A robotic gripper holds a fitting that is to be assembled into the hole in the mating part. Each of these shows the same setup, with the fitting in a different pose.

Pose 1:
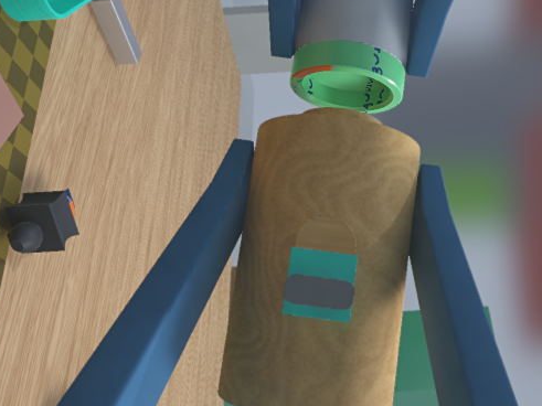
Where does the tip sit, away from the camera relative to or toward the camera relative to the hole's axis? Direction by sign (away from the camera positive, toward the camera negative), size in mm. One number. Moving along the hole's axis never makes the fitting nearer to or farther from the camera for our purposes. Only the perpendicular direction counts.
0.0

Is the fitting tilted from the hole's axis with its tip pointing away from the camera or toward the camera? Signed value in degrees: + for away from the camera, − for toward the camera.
0

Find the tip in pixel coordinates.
(341, 123)

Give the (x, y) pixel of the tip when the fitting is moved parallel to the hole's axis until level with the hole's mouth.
(345, 92)

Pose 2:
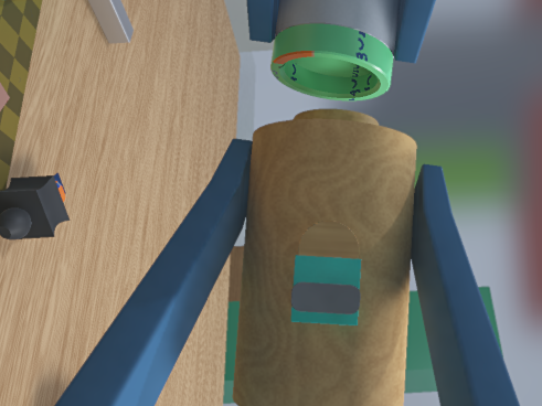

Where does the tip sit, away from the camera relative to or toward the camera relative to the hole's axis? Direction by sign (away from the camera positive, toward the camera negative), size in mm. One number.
7.0

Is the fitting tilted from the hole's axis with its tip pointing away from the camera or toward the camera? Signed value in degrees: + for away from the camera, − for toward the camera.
0

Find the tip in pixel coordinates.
(335, 122)

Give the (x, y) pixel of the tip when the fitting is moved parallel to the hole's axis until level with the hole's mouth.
(340, 90)

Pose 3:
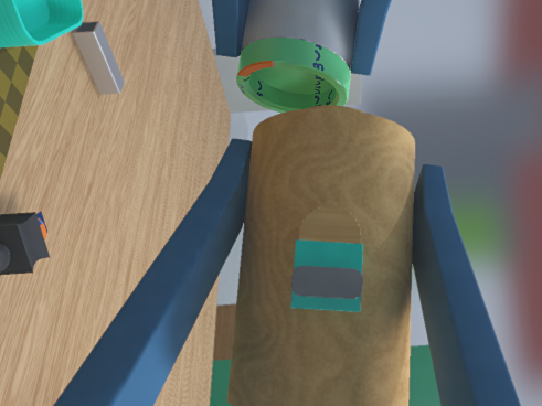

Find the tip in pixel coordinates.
(335, 123)

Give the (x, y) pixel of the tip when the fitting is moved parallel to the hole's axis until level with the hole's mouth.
(338, 97)

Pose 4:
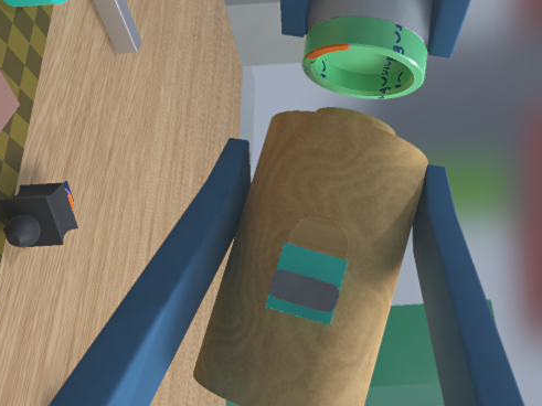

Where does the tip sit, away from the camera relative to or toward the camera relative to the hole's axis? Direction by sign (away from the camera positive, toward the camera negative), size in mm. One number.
10.9

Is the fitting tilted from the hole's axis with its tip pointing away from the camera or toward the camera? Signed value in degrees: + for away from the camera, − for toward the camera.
0

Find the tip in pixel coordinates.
(354, 125)

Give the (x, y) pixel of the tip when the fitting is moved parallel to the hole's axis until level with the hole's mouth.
(359, 91)

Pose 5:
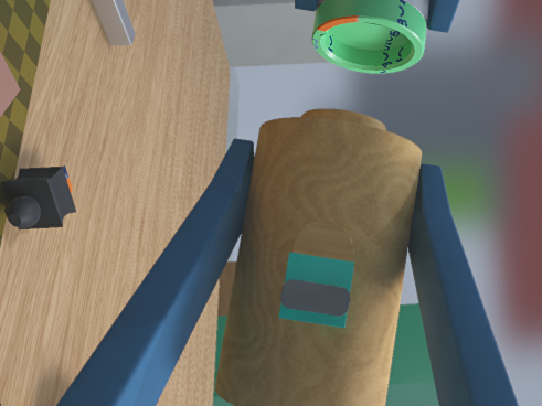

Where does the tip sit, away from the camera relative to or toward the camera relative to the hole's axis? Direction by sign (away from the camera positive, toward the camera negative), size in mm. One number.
-0.2

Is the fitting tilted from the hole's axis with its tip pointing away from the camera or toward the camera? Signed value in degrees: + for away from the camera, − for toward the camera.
-3

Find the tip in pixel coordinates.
(343, 123)

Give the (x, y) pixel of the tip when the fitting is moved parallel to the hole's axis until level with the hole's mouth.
(354, 46)

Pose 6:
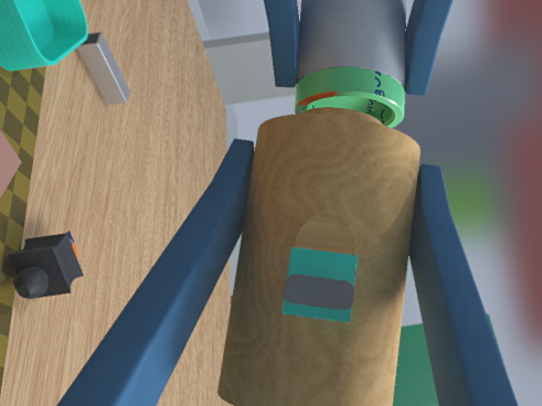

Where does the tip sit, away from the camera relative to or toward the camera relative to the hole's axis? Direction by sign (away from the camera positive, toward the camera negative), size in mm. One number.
-6.0

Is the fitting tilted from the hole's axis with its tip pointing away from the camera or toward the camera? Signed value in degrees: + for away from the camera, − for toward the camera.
-2

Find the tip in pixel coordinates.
(341, 123)

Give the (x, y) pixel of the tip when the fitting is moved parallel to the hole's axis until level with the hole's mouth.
(342, 107)

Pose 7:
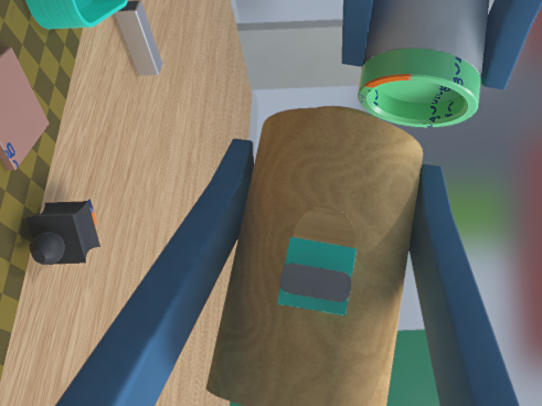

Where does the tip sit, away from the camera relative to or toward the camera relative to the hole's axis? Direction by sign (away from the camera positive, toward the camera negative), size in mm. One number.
7.3

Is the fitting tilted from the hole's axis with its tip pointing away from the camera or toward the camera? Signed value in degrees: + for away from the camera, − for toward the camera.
2

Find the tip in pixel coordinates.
(345, 125)

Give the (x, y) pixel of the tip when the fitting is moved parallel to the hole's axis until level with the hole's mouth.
(348, 106)

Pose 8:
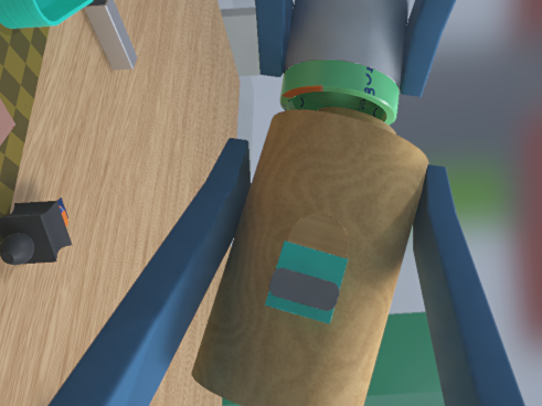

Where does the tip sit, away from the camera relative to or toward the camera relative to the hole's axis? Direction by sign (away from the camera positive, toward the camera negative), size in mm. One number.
3.7

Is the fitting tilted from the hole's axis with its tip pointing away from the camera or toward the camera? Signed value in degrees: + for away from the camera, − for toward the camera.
0

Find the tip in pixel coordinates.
(355, 125)

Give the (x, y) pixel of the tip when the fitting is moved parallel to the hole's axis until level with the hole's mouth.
(356, 119)
